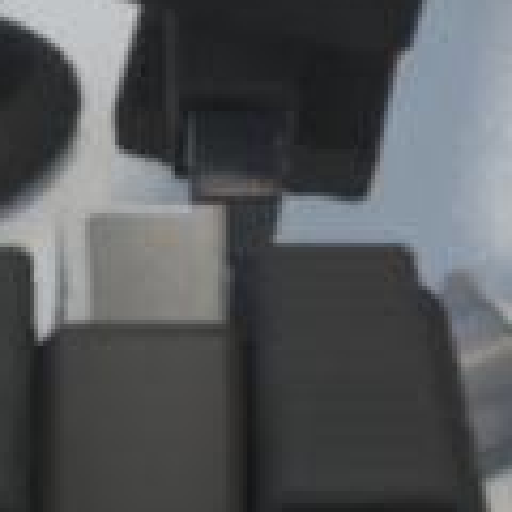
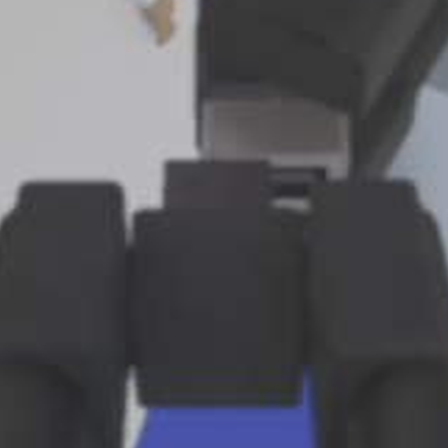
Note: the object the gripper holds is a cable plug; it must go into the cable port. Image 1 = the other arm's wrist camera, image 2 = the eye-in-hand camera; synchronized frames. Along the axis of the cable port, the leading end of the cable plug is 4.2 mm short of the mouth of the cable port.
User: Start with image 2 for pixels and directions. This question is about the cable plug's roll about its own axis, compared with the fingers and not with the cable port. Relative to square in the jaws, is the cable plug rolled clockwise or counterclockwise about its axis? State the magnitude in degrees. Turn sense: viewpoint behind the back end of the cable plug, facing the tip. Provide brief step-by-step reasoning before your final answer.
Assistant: Across its tip, its midline runs from (163, 175) to (270, 175)
Square in the fingers, that would run from (163, 175) to (270, 175)
So it's rolled about 0°
Answer: 0°

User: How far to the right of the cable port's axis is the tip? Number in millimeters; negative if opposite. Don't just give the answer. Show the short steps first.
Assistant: Tip at (216, 175), cable port at (275, 183)
Gap along the axis ≈ 4.2 mm
Pushed straight in, it lands at (216, 147)
Its miss has a component of 57.9 px left
Scale that way ≈ 8.19 px/mm
Offset = 57.9 / 8.19 = 7.1 mm
Answer: -7.1

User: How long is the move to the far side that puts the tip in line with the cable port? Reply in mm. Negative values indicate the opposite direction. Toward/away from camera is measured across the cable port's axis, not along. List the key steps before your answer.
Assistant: Image 2: tip at (216, 175), cable port at (275, 183)
Image 1: tip at (234, 228), cable port at (142, 247)
Let g be the gap along the axis, d the offset away from image 2's camera, and s the offset to the right in image 2
s ≈ -7.1 mm
In image 2 it looks -1.1 mm out along the axis: 0.81 g + 0.59 d + 0.02 s = -1.1
In image 1 it looks 7.3 mm across the axis (right is positive): -1.0 d + 0.03 s = 7.3
Solving: g = 4.3 mm, d = -7.5 mm
Answer: +7.5

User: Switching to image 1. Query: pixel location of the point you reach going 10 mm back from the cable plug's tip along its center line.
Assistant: (231, 112)

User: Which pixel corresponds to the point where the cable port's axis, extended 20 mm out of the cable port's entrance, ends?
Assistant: (140, 8)

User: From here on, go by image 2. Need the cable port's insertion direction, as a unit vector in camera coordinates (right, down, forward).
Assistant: [0.01, -0.71, 0.70]

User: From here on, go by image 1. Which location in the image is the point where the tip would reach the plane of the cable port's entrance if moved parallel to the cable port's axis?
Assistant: (235, 279)

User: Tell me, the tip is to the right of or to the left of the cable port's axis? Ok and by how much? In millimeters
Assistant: 7.1 mm right

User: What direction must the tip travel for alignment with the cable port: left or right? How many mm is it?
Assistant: 7.1 mm left
